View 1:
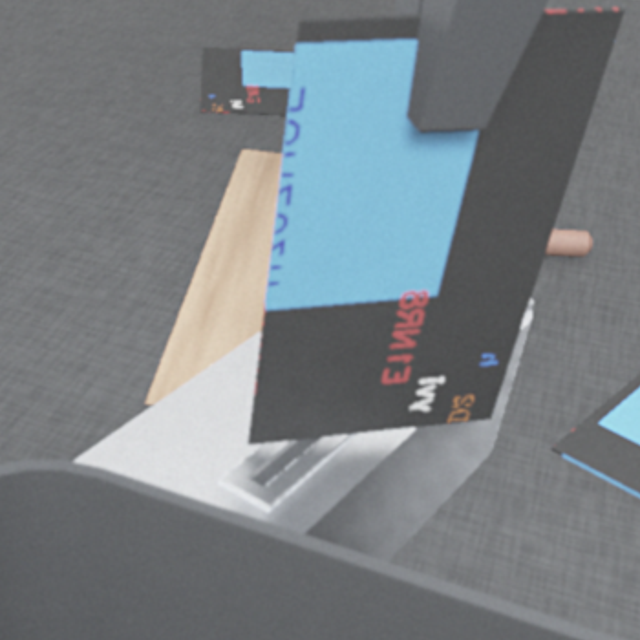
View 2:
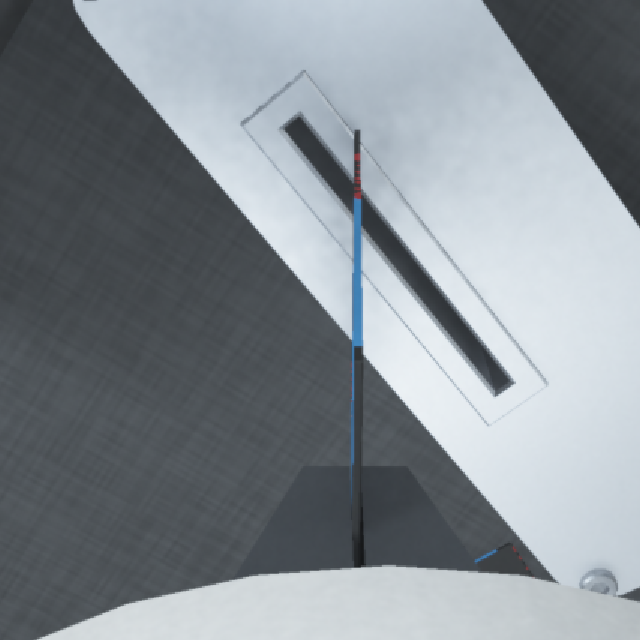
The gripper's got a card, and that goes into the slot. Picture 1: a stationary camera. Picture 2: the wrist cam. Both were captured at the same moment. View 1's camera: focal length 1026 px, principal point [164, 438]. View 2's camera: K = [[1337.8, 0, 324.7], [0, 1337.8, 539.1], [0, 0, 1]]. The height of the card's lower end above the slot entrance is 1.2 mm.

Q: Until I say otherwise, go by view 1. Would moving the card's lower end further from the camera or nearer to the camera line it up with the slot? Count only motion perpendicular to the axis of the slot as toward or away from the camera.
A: further

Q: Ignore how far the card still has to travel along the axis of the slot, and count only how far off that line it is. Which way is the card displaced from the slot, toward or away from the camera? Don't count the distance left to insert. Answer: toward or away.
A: toward

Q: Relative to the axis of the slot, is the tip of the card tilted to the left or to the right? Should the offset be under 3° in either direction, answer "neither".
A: neither

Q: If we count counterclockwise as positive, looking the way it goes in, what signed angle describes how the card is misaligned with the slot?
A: -39°

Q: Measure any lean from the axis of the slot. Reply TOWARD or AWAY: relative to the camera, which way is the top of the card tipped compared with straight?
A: TOWARD

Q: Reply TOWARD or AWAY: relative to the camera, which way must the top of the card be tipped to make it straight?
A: AWAY

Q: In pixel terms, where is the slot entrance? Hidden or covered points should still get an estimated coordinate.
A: [333, 416]

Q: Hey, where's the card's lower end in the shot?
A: [371, 431]

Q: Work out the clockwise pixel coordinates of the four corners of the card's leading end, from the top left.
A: [253, 442], [483, 418], [485, 420], [254, 445]

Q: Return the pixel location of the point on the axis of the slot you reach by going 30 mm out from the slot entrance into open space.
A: [354, 296]

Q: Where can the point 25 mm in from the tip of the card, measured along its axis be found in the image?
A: [393, 334]

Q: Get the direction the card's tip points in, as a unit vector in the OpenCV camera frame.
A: [-0.04, 0.75, 0.66]

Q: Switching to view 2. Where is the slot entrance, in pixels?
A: [403, 263]

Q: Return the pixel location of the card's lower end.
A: [355, 299]

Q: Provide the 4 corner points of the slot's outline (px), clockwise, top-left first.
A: [283, 130], [299, 116], [511, 382], [495, 393]

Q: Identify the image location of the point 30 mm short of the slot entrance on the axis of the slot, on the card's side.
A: [418, 336]

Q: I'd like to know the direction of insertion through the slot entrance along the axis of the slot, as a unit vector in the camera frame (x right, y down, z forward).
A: [-0.02, -0.52, 0.85]

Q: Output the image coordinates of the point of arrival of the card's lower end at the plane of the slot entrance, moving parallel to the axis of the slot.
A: [354, 296]

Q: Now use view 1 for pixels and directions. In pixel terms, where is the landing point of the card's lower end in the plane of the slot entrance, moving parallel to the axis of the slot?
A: [370, 435]

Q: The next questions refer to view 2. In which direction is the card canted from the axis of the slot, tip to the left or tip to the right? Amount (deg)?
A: 2° right

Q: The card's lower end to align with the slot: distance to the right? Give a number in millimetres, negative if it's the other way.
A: 8.5

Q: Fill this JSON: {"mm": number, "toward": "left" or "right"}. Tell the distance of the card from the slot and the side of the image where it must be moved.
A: {"mm": 8.5, "toward": "right"}
